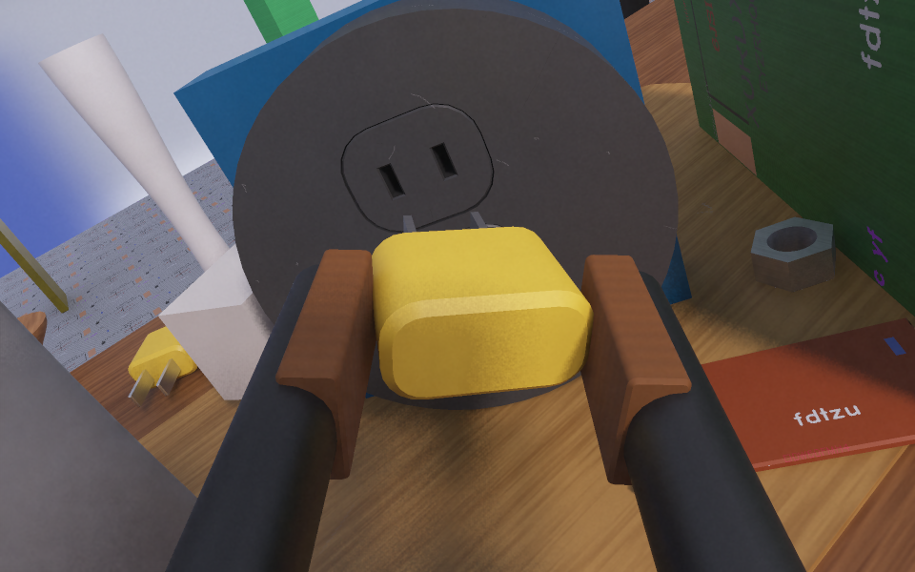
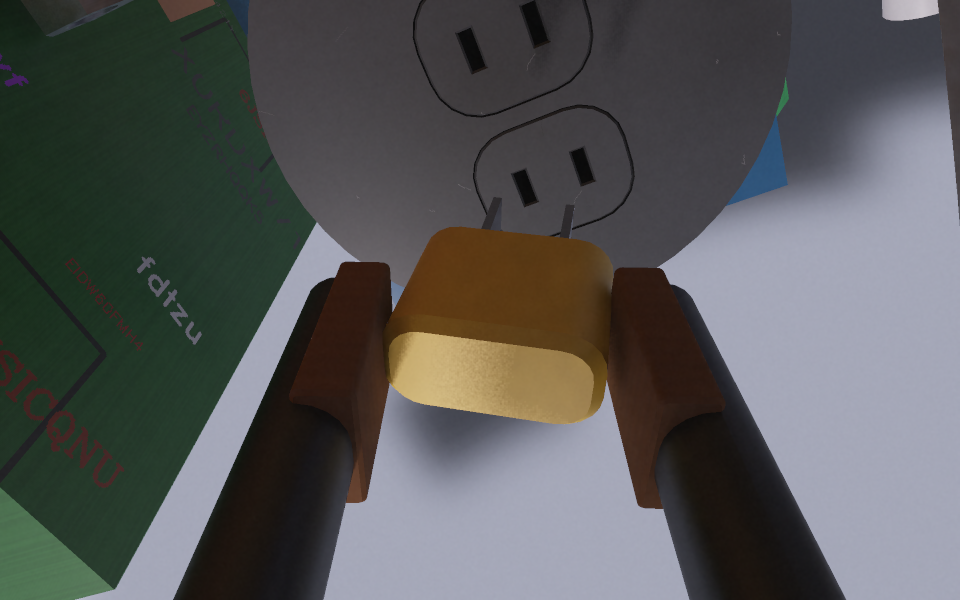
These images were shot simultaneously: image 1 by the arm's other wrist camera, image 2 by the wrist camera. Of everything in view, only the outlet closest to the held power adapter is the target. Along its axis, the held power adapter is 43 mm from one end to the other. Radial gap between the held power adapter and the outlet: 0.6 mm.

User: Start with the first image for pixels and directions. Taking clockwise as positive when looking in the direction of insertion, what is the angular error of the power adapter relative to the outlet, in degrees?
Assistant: 23°

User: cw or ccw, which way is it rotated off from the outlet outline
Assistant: cw

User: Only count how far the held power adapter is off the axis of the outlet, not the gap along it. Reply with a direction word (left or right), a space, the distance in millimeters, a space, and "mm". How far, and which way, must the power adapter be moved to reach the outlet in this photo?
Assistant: left 6.1 mm

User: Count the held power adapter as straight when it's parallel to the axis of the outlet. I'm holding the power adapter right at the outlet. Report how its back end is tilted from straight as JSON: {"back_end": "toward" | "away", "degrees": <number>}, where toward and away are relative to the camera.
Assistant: {"back_end": "toward", "degrees": 6}

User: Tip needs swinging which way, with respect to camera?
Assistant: Toward the camera.

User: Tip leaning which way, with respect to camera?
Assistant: Away from the camera.

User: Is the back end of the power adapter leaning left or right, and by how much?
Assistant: Right, 10°

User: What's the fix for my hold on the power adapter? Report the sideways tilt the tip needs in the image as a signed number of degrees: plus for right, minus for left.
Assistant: 10°

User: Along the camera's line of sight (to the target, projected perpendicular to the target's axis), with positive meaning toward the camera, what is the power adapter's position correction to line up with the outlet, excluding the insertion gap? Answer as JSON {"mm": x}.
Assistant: {"mm": 1.1}

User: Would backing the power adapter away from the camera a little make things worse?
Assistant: Yes
